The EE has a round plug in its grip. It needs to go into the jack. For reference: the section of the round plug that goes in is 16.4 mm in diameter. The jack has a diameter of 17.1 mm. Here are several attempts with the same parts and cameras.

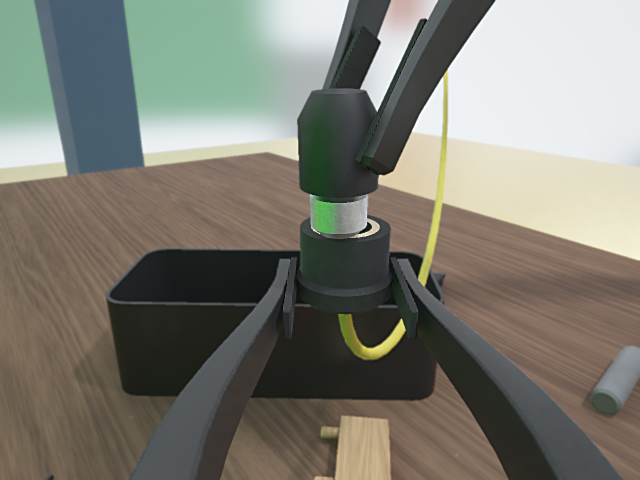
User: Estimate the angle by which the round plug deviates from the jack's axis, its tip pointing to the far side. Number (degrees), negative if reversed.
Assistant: +2
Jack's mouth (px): (345, 226)
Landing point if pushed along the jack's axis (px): (338, 238)
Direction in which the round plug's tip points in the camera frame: [0.01, 0.92, 0.39]

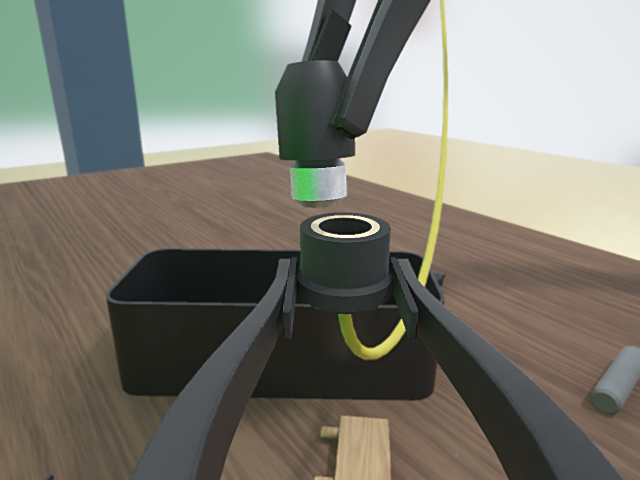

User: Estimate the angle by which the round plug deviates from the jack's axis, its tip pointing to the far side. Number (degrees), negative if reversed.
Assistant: -7
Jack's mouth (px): (345, 226)
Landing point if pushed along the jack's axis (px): (319, 232)
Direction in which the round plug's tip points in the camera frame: [0.05, 0.97, 0.25]
